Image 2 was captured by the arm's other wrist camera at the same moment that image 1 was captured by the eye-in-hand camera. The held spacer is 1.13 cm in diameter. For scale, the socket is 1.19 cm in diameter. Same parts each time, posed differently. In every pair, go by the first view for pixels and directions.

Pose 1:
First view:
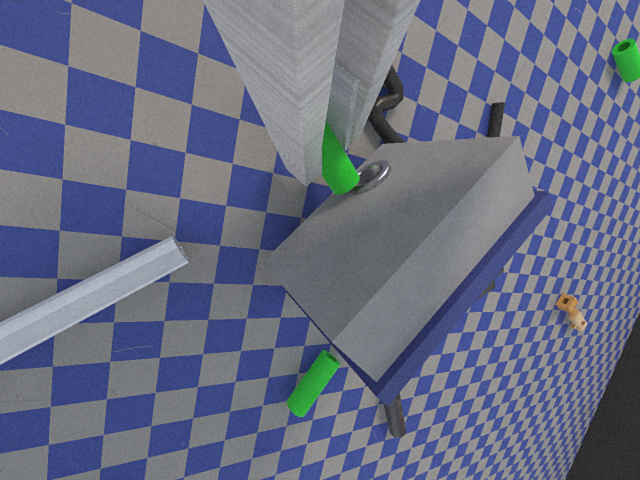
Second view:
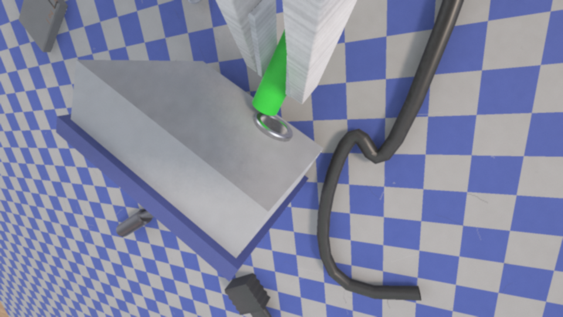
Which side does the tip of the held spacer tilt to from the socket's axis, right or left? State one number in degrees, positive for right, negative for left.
-1

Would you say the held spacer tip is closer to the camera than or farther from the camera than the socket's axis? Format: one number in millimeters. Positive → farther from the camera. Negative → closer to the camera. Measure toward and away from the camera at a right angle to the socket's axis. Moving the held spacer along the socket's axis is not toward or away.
-1
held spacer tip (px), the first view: [346, 183]
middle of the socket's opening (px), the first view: [367, 174]
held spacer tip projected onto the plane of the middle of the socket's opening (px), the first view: [349, 188]

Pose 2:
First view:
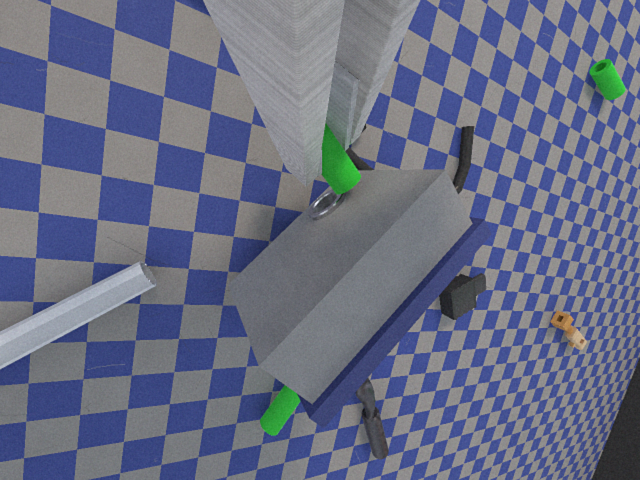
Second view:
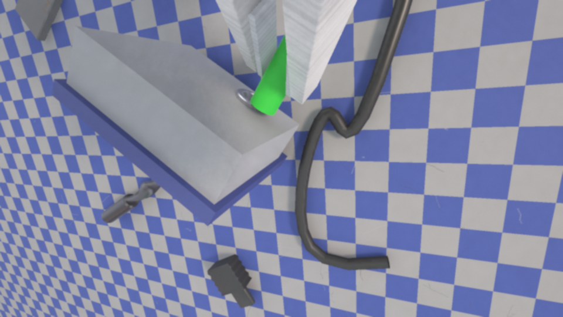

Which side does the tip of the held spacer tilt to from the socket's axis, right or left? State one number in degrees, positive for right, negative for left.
0

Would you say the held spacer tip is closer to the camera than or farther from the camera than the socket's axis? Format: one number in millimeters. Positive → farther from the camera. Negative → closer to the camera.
-6
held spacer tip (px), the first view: [347, 184]
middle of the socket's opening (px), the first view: [325, 201]
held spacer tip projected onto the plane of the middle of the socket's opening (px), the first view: [351, 188]

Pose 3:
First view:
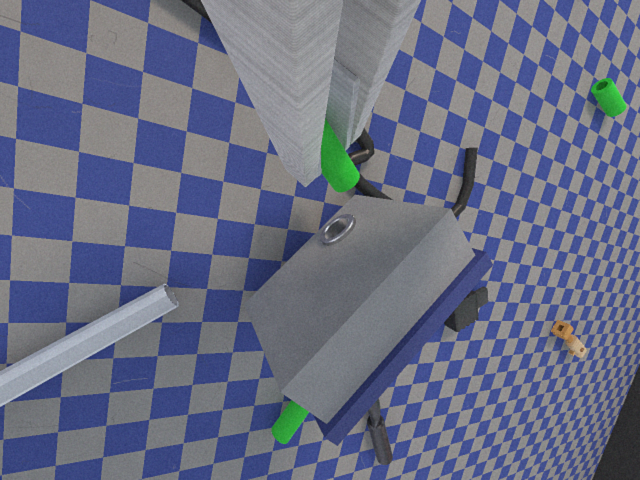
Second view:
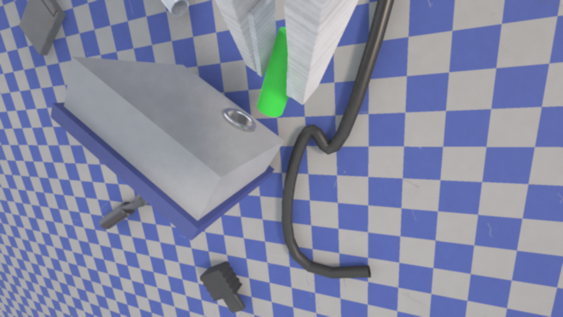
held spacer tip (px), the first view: [346, 180]
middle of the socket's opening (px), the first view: [335, 227]
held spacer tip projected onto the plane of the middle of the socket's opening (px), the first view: [365, 209]
